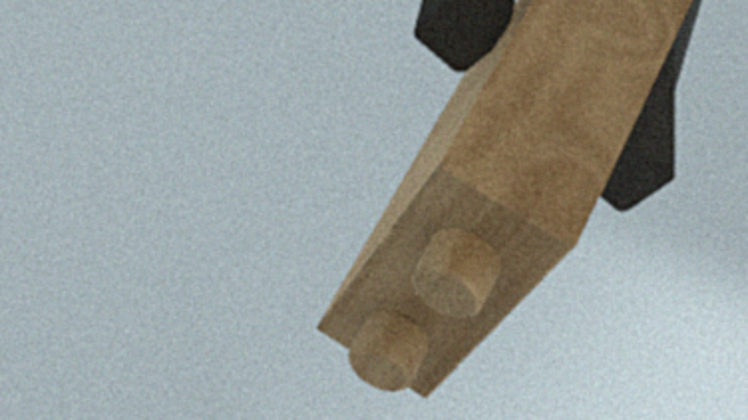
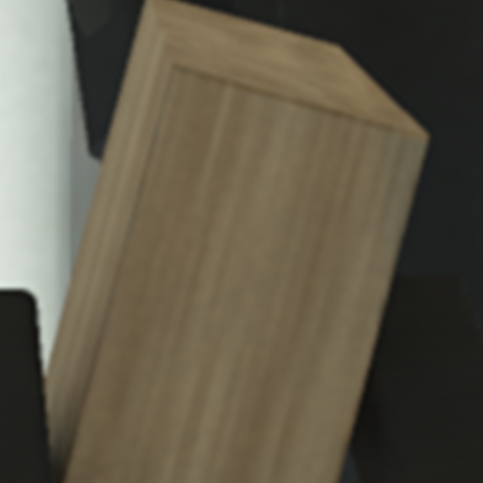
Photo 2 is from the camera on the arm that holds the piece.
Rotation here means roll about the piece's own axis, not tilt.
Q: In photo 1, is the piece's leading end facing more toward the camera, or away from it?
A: toward
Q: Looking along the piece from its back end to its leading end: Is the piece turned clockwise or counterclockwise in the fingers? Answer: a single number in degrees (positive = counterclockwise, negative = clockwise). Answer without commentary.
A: -17
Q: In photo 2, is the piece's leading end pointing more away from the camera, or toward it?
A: away
